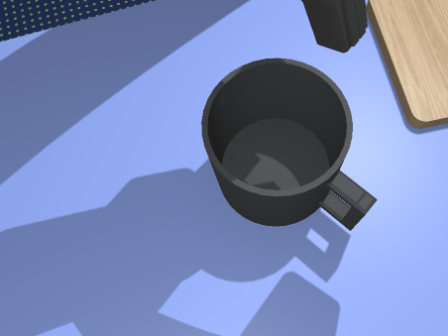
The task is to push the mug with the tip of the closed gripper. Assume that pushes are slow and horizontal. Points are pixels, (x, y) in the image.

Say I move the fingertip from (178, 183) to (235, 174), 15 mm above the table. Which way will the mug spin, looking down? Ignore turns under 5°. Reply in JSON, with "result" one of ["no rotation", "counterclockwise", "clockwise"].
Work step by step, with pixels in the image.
In the image, it goes mostly right.
The center of mass is at (282, 158). Projected to the push's height, it's at (281, 167).
The push's line passes through the center of mass.
Pushing right, through the center of mass, slides it with almost no turn.
Answer: {"result": "no rotation"}
